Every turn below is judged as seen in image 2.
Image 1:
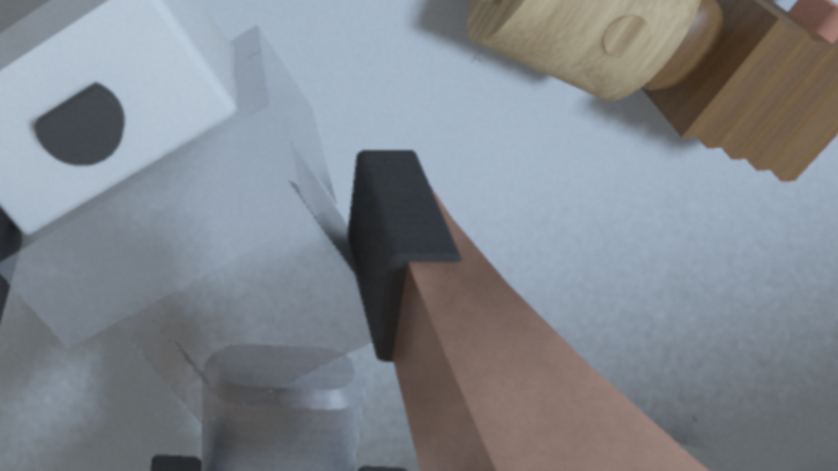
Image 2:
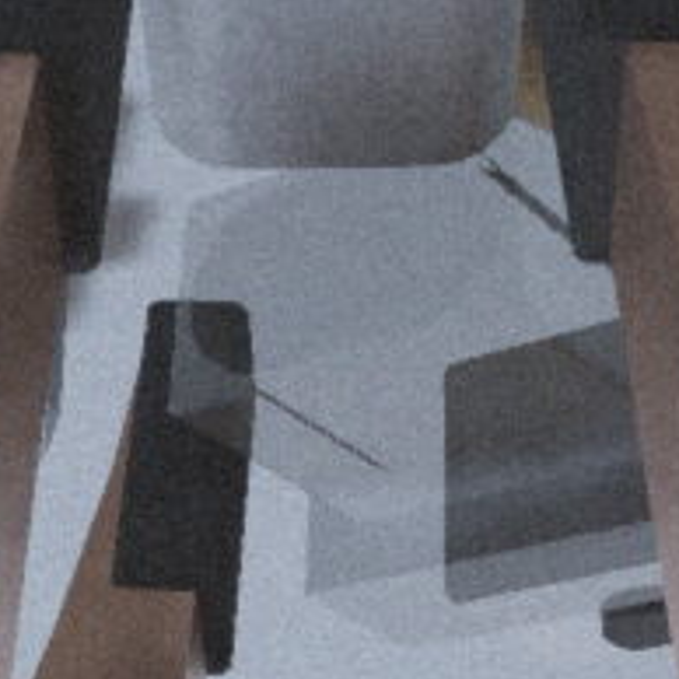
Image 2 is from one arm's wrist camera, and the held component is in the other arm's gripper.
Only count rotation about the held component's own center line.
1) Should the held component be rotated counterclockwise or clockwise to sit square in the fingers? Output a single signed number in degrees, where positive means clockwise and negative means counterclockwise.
1.5
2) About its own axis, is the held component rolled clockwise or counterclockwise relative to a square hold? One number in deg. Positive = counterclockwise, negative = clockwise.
1.5
